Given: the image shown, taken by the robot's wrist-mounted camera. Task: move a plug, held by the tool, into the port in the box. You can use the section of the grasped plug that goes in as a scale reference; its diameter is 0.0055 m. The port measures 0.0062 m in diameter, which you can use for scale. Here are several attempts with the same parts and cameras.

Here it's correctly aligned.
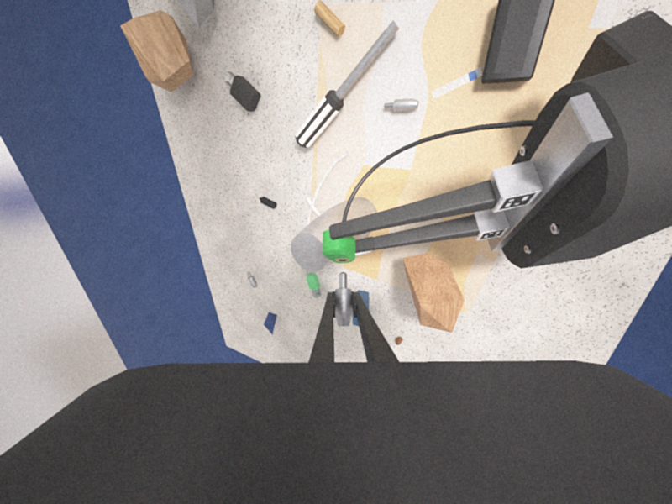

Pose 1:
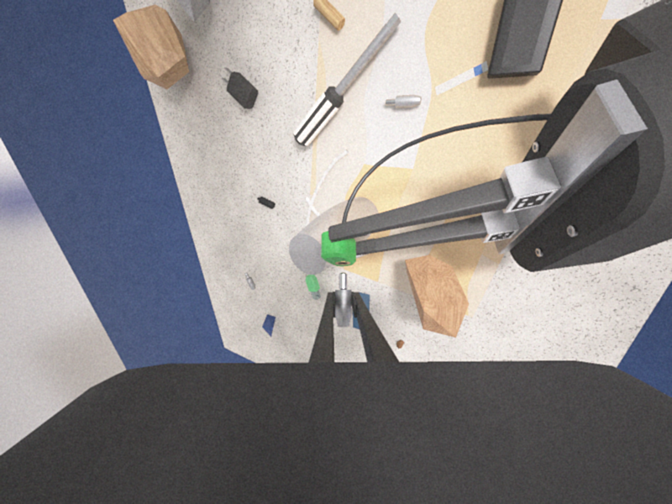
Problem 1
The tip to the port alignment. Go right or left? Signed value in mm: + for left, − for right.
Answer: +0.2
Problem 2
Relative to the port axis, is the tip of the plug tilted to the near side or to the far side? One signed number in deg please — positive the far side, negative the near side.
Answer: -6.9
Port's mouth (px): (342, 263)
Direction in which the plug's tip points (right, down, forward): [0.00, -0.99, 0.16]

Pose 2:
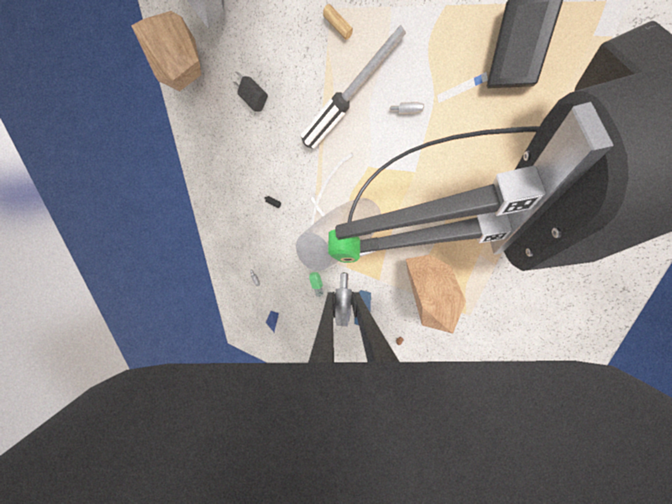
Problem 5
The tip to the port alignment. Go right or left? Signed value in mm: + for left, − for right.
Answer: -2.1
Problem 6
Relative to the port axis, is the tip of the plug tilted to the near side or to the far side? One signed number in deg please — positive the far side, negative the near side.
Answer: +0.1
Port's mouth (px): (347, 259)
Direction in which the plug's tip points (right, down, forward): [0.06, -0.96, 0.28]

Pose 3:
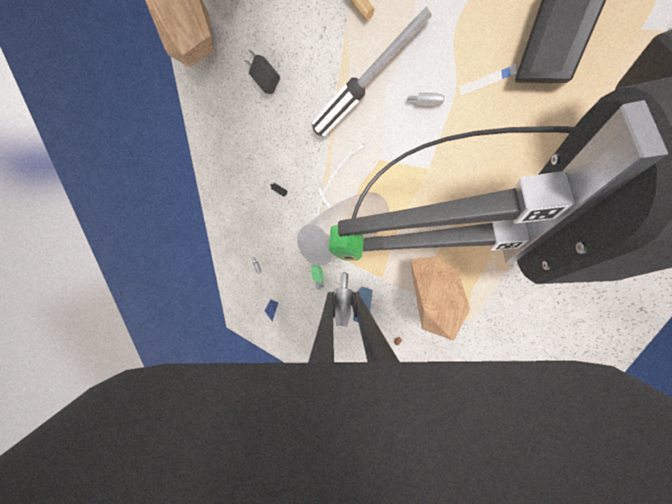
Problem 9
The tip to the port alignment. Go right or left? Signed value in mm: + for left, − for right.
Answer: -1.9
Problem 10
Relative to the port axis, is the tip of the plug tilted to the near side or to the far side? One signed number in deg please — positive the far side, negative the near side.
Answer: +2.2
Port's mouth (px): (348, 257)
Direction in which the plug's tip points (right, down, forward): [0.06, -0.96, 0.28]

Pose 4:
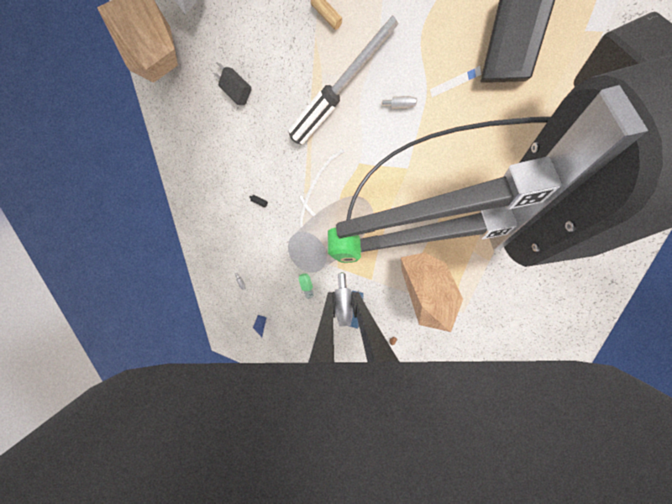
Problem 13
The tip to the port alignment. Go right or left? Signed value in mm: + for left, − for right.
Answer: -4.6
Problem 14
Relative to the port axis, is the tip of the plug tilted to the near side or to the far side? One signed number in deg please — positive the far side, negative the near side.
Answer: 0.0
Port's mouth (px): (348, 259)
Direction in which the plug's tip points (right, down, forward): [-0.05, -0.96, 0.28]

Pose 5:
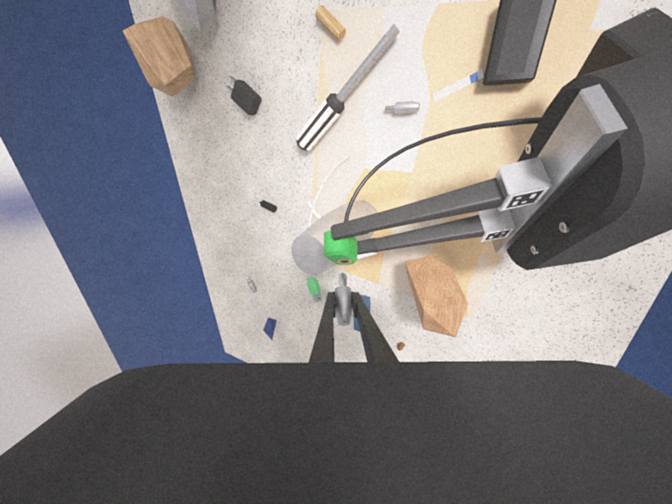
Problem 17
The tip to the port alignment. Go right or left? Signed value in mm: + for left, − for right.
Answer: -1.5
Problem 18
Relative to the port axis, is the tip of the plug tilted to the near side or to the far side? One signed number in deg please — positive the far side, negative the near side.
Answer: +11.7
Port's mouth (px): (344, 261)
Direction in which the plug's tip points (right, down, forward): [-0.02, -0.87, 0.49]

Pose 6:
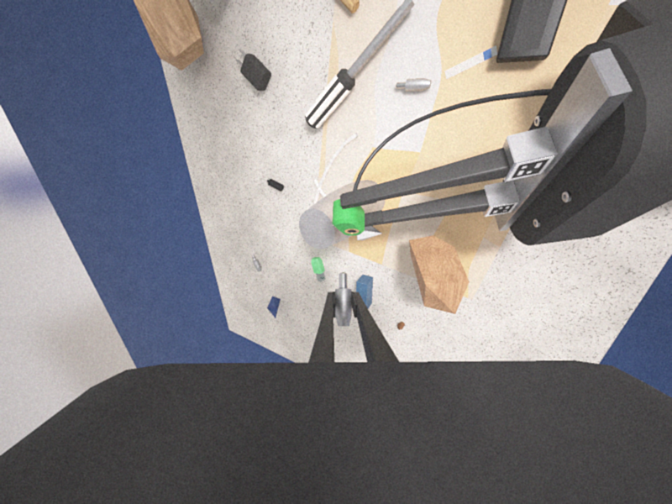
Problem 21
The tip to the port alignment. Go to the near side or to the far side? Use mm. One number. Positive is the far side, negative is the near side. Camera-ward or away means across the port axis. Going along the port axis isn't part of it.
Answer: -2.7
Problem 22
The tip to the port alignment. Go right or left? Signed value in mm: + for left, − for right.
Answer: -5.5
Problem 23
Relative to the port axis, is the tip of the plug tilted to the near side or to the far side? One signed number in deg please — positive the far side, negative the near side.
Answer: +1.1
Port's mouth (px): (351, 231)
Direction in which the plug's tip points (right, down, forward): [0.00, -0.96, 0.28]
